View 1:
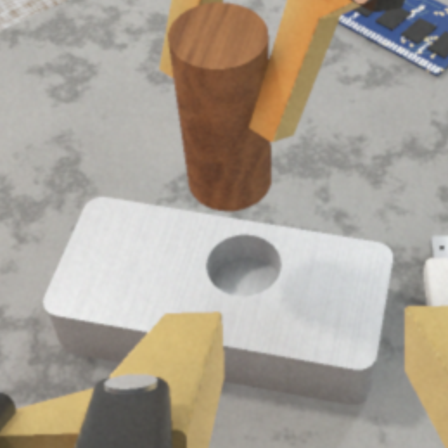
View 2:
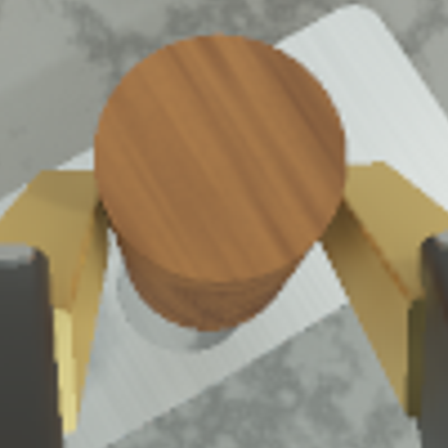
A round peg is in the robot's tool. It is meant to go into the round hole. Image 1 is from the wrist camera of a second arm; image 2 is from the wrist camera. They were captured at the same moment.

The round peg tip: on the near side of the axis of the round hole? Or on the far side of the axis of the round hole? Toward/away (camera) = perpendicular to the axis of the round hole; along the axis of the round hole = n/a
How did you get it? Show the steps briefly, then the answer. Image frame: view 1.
Bottom at (230, 179), round hole at (243, 264)
Gap along the axis ≈ 40.6 mm
Pushed straight in, it lands at (236, 259)
Its miss has a component of 5.6 px to the far side
Scale that way ≈ 2.5 px/mm
Offset = 5.6 / 2.5 = 2.2 mm
=> Far side
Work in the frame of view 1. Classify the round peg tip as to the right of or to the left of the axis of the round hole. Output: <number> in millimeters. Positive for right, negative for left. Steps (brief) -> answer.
Bottom at (230, 179), round hole at (243, 264)
Gap along the axis ≈ 40.6 mm
Pushed straight in, it lands at (236, 259)
Its miss has a component of 6.8 px left
Scale that way ≈ 3.07 px/mm
Offset = 6.8 / 3.07 = 2.2 mm
=> -2.2
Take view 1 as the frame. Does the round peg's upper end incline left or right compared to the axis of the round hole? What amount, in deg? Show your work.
Bottom at (230, 179)
50 mm back along its center line: (219, 46)
If it were straight, that would be at (219, 46)
The difference has a component of 0.0 px left
At about 4.09 px/mm, that's 0.0 / 4.09 = 0.0 mm
Its upper end leans asin(0.0 / 50) = 0° that way
=> 0 degrees
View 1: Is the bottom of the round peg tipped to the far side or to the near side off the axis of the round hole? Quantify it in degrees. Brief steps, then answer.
If it were straight, the round peg would be seen about 41° from end-on
It's seen about 41° from end-on
Its upper end leans 41 - 41 = 0°
=> 0 degrees
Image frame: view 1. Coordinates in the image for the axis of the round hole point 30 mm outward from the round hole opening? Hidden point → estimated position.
(239, 207)
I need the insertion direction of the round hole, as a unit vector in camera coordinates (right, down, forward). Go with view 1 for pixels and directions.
[-0.02, 0.59, 0.80]
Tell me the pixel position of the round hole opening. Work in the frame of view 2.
(185, 284)
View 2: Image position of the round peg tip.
(208, 246)
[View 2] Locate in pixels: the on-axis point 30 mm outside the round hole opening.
(186, 259)
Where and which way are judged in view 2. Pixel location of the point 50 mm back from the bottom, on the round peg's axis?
(220, 163)
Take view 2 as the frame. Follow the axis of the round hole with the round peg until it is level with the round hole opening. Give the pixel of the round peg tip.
(203, 283)
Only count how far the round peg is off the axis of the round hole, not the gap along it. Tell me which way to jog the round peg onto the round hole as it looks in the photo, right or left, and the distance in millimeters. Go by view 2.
Left, 3.1 millimeters
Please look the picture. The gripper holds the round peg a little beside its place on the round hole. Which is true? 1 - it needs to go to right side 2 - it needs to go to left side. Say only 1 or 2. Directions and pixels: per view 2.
2
